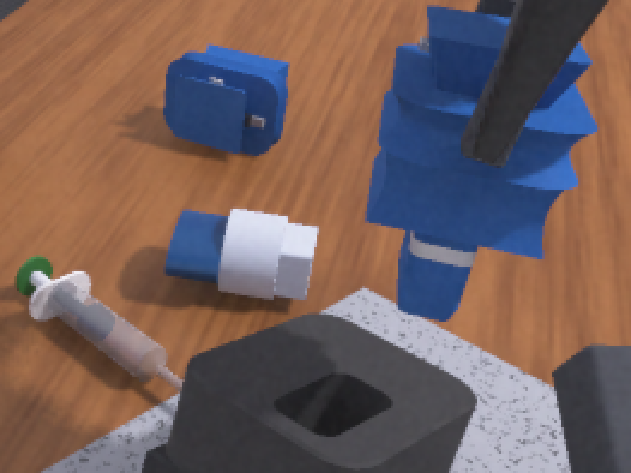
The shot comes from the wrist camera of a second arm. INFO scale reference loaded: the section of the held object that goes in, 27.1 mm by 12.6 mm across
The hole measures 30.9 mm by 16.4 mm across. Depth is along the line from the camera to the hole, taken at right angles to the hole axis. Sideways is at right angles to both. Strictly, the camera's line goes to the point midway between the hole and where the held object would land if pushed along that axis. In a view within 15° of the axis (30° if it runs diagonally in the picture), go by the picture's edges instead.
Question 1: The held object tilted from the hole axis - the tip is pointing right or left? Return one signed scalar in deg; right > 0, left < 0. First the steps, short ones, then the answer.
Tip at (422, 293)
50 mm back along its center line: (492, 67)
If it were straight, that would be at (503, 67)
The difference has a component of 11.0 px left
At about 5.38 px/mm, that's 11.0 / 5.38 = 2.0 mm
Its tail end leans asin(2.0 / 50) = 2° that way, so its tip points right
So: 2
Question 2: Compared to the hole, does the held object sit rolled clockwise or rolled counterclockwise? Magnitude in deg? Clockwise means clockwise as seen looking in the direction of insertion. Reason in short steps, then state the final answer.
Across its tip, its midline runs from (397, 288) to (448, 299)
Matched to the hole, that would run from (401, 283) to (445, 304)
So it's rolled about 30° counterclockwise
So: 30 degrees counterclockwise
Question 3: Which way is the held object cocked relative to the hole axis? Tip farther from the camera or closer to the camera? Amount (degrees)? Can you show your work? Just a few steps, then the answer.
If it were straight, the held object would be seen about 69° from end-on
It's seen about 66° from end-on
Its tail end leans 69 - 66 = 3° closer to the camera, so its tip points farther from the camera
So: 3 degrees farther
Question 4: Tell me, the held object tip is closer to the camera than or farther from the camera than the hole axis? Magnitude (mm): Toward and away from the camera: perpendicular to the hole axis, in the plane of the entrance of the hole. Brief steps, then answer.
Tip at (422, 293), hole at (334, 402)
Gap along the axis ≈ 27.5 mm
Pushed straight in, it lands at (384, 399)
Its miss has a component of 19.6 px farther from the camera
Scale that way ≈ 2.03 px/mm
Offset = 19.6 / 2.03 = 9.7 mm
So: 9.7 mm farther
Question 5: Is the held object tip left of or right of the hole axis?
right
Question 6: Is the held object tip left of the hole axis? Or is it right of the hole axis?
right
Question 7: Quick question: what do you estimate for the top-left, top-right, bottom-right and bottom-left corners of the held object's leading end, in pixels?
(398, 266), (447, 277), (449, 323), (396, 311)
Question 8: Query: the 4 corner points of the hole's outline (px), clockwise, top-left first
(265, 403), (341, 369), (400, 402), (326, 441)
